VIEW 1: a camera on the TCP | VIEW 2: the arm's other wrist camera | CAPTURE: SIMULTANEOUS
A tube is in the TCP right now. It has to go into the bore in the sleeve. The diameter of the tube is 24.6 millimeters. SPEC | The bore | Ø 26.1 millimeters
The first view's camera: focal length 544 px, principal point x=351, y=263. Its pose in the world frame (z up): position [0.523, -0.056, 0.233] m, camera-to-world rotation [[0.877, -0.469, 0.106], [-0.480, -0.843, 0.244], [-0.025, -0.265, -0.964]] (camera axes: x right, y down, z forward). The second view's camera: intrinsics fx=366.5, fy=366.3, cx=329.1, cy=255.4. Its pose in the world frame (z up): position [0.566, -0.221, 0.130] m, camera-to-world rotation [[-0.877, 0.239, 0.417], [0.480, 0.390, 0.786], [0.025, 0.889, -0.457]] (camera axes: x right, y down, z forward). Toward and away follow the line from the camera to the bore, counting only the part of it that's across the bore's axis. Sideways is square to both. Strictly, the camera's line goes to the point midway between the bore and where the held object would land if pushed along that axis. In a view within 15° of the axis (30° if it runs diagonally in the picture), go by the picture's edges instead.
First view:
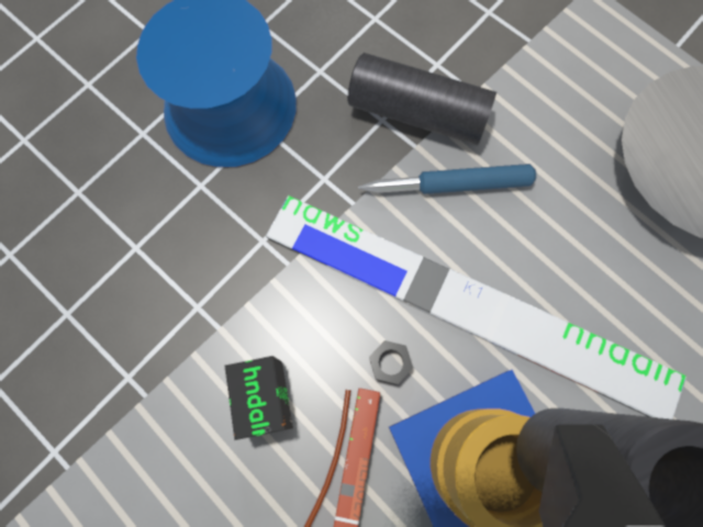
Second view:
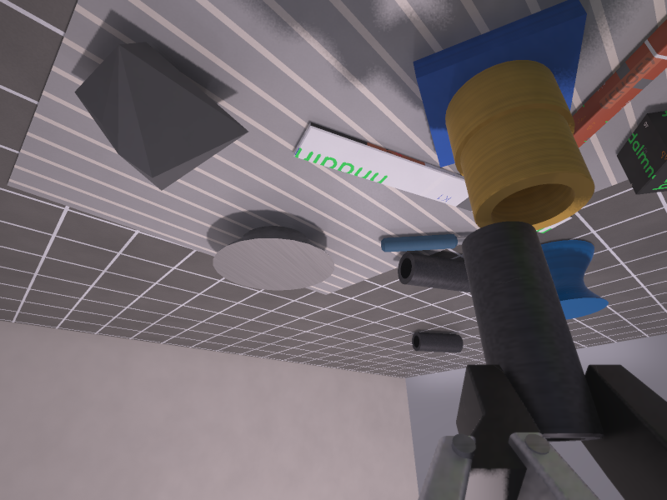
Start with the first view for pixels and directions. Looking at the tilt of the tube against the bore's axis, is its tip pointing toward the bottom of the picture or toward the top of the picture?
up
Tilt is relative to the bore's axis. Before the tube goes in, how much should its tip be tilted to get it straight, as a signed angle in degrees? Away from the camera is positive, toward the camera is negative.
+2.1°
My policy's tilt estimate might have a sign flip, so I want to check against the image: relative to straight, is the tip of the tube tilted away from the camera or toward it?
The tip is tilted toward the camera.
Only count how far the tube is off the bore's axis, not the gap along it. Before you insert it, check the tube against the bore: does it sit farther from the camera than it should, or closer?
Farther
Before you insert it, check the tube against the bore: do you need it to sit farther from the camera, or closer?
Closer
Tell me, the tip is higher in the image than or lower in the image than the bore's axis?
higher
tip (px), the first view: x=559, y=451
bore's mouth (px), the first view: x=518, y=479
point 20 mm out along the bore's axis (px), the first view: x=539, y=488
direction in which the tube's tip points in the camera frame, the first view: [0.00, 0.22, 0.98]
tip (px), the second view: x=497, y=241
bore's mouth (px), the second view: x=531, y=207
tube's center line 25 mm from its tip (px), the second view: x=515, y=307
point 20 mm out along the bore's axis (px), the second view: x=548, y=259
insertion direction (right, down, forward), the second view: [-0.03, -0.89, 0.46]
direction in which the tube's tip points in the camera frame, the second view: [0.00, -0.87, 0.50]
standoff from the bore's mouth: 8.3 mm
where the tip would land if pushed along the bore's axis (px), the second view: x=492, y=221
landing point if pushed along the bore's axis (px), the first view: x=550, y=450
